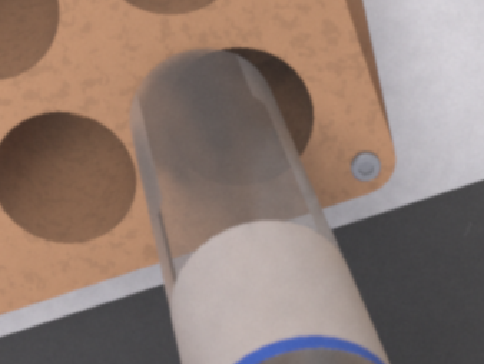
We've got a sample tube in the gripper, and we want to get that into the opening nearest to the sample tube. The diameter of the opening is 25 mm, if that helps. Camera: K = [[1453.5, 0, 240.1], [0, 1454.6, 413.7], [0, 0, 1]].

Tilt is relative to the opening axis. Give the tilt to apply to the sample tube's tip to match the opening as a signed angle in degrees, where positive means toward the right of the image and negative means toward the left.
+9°
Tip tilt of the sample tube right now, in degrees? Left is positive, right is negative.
+9°
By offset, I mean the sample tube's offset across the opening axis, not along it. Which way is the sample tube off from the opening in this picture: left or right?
left
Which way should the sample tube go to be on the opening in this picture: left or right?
right
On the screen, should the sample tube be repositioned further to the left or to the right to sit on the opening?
It should be repositioned further to the right.
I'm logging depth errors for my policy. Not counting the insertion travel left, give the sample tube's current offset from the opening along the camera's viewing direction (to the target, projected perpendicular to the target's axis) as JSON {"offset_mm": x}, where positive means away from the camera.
{"offset_mm": -1}
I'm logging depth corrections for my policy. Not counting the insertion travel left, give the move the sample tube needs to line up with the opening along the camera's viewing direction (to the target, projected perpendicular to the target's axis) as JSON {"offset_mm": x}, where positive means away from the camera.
{"offset_mm": 1}
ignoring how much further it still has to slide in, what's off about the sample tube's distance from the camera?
it's too close
